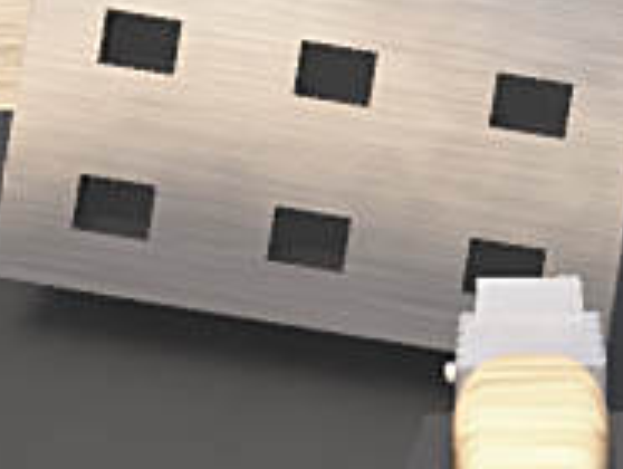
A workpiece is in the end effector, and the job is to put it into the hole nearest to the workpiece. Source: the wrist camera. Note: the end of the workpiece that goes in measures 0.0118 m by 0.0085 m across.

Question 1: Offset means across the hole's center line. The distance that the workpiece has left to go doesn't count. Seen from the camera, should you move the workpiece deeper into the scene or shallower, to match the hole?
Shallower
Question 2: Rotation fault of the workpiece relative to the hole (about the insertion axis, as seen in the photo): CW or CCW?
CCW
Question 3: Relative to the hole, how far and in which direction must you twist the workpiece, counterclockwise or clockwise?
Twist it 10.1° clockwise.
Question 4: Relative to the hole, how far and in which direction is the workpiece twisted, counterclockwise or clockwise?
It's twisted 10.1° counterclockwise.
